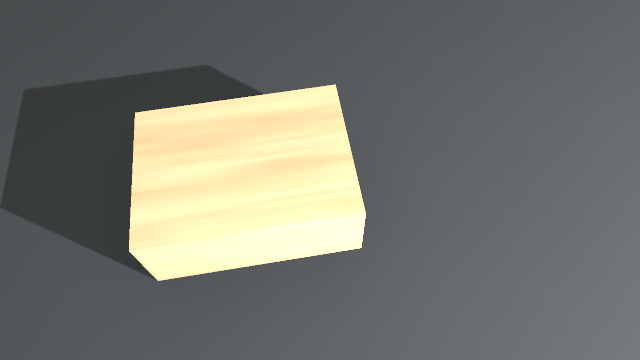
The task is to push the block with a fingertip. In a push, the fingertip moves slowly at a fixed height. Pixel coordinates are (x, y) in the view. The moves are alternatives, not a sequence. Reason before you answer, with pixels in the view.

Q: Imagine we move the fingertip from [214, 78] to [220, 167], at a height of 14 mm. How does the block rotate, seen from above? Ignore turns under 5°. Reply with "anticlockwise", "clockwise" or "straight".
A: Center of mass: [248, 180]
Looking along the push, its line passes 12 mm right of the center of mass.
Pushing on the right turns it counterclockwise.
Answer: anticlockwise

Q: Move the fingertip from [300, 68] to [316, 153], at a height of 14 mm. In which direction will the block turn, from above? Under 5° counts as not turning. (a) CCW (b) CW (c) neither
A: Center of mass: [248, 180]
Looking along the push, its line passes 31 mm left of the center of mass.
Pushing on the left turns it clockwise.
Answer: b

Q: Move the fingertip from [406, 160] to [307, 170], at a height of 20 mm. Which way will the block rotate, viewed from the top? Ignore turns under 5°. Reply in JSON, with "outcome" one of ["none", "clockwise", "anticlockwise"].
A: Center of mass: [248, 180]
The line of the push goes through the center of mass.
That leaves almost no lever to turn it.
Answer: {"outcome": "none"}
